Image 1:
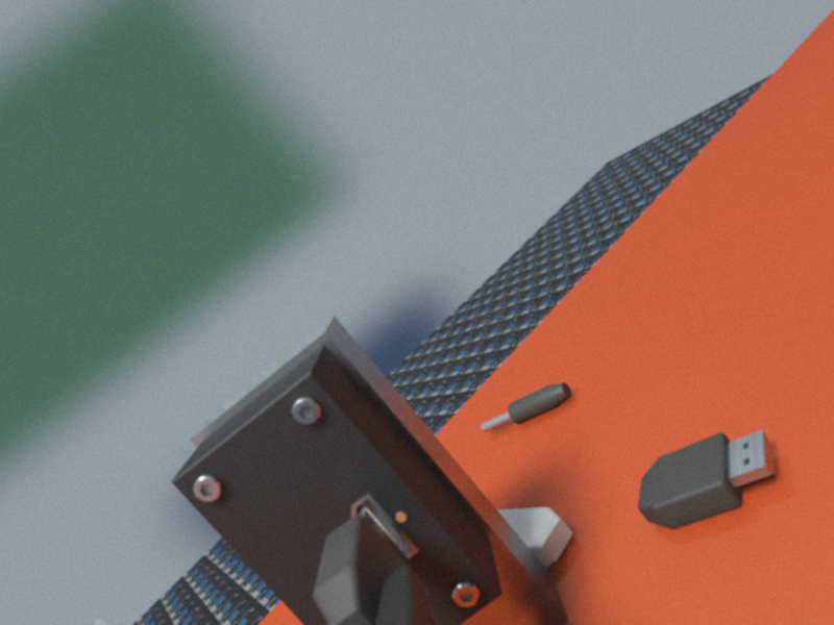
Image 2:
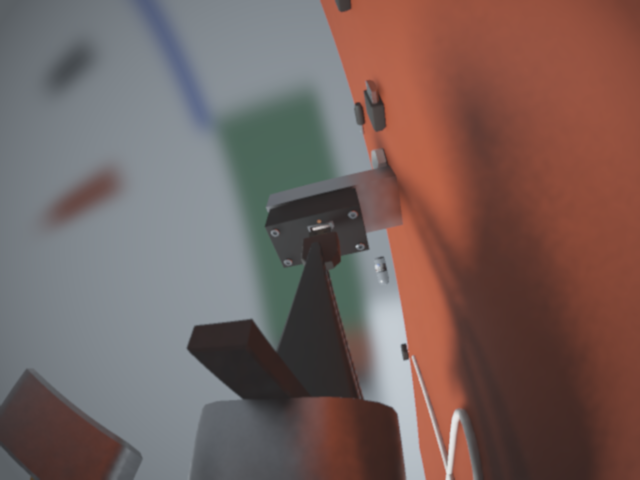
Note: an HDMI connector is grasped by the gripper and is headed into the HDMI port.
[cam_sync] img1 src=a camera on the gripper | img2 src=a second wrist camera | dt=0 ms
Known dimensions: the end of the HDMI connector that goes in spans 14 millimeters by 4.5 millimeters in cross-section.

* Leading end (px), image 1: (379, 540)
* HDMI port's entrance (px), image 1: (380, 531)
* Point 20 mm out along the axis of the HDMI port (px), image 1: (376, 587)
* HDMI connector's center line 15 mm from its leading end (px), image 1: (375, 582)
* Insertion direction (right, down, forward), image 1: [-0.01, -0.19, 0.98]
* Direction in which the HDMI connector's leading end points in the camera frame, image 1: [-0.01, -0.18, 0.98]
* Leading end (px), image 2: (321, 231)
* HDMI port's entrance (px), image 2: (321, 228)
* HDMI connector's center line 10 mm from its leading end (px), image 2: (321, 241)
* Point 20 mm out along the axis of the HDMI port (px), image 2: (321, 247)
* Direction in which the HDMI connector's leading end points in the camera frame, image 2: [0.00, -0.59, 0.81]
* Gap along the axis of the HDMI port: 4.0 mm
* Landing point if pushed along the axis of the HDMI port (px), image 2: (321, 228)
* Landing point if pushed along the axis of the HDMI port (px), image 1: (380, 531)
